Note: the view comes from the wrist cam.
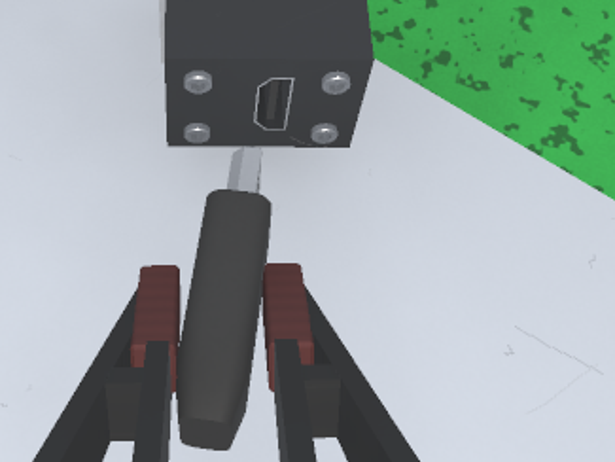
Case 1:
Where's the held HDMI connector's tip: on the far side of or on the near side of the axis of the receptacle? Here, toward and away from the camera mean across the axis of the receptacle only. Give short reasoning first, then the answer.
Tip at [246, 171], receptacle at [272, 104]
Gap along the axis ≈ 16.8 mm
Pushed straight in, it lands at [243, 85]
Its miss has a component of 20.7 px to the near side
Scale that way ≈ 3.46 px/mm
Offset = 20.7 / 3.46 = 6.0 mm
=> near side

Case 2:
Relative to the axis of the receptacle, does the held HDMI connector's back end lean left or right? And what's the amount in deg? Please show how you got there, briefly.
Tip at [246, 171]
30 mm back along its center line: [218, 345]
If it were straight, that would be at [253, 351]
The difference has a component of 33.5 px left
At about 7.04 px/mm, that's 33.5 / 7.04 = 4.8 mm
Its back end leans asin(4.8 / 30) = 9° that way, so its tip points right
=> left, 9°

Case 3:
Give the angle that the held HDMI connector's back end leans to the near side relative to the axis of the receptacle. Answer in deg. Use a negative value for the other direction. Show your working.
If it were straight, the held HDMI connector would be seen about 59° from end-on
It's seen about 56° from end-on
Its back end leans 59 - 56 = 3° to the near side, so its tip points to the far side
=> 3
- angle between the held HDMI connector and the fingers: 31°
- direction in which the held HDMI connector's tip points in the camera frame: [0.15, -0.83, 0.53]
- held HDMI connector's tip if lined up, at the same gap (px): [277, 188]
